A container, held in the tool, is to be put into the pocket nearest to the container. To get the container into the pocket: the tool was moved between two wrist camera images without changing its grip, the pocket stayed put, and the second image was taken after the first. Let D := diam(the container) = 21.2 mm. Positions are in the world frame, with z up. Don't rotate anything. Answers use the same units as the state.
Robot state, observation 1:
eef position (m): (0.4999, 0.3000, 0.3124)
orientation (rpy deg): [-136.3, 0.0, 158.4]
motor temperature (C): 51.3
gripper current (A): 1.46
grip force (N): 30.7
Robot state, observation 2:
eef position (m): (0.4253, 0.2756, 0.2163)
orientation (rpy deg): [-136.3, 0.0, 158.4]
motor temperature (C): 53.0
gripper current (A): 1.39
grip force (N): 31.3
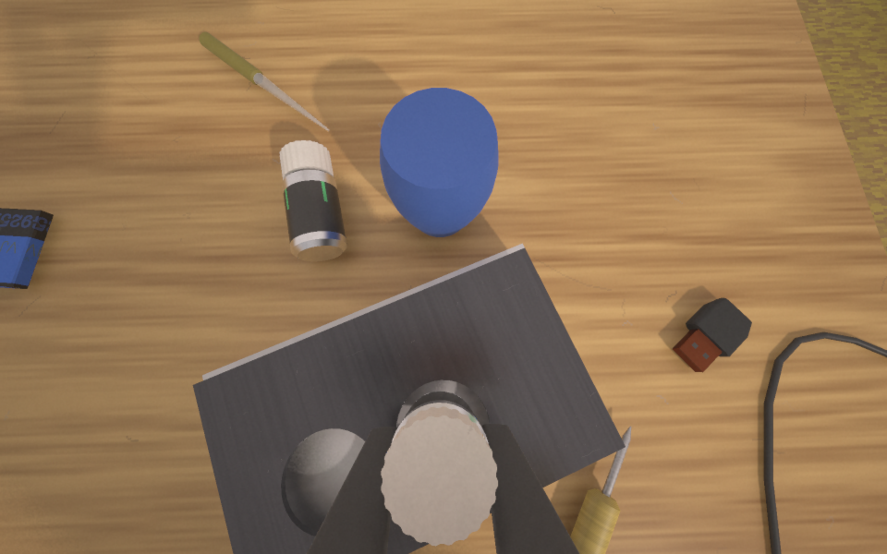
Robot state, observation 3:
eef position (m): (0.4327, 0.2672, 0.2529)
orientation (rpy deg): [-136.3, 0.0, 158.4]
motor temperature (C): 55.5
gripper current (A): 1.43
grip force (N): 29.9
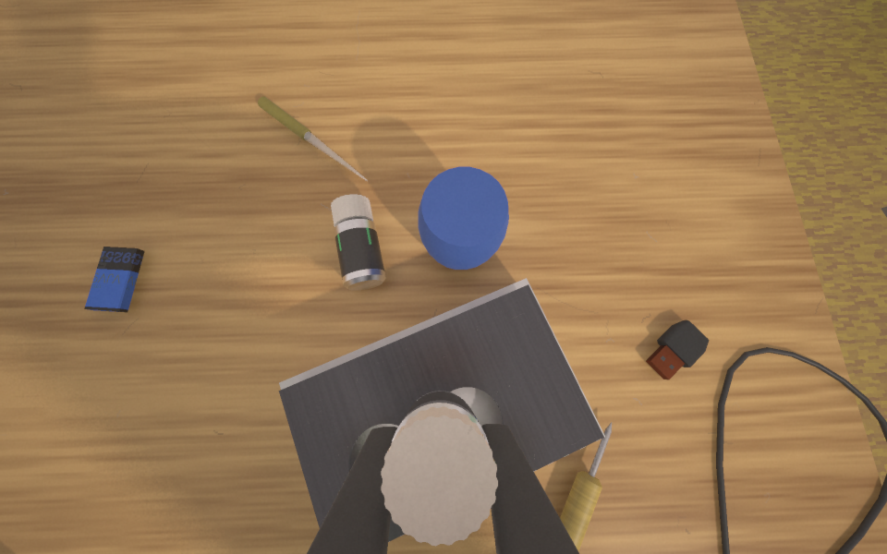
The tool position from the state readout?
(0.4327, 0.2672, 0.2529)
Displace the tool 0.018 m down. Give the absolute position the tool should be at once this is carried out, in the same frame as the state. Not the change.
(0.4327, 0.2672, 0.2349)
